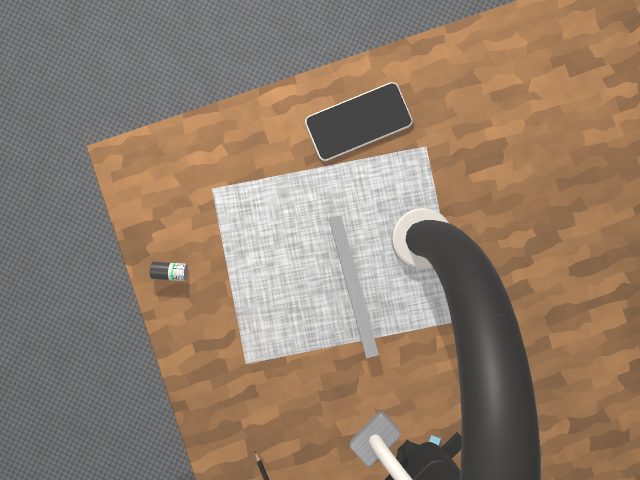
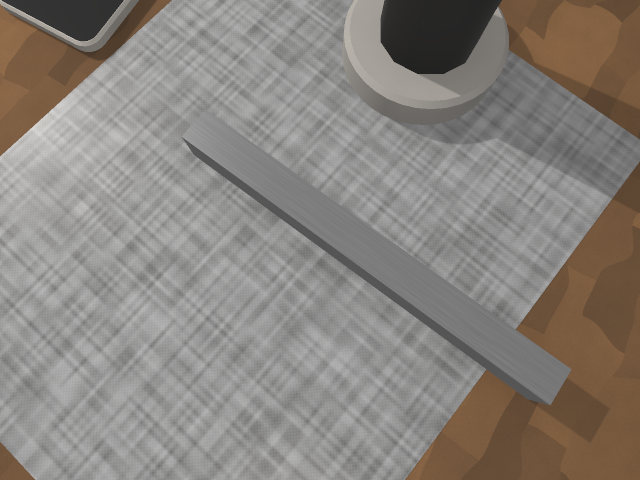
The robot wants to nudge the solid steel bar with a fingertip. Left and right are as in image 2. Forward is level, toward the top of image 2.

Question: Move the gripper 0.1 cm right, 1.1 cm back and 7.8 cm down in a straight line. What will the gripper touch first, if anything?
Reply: Nothing
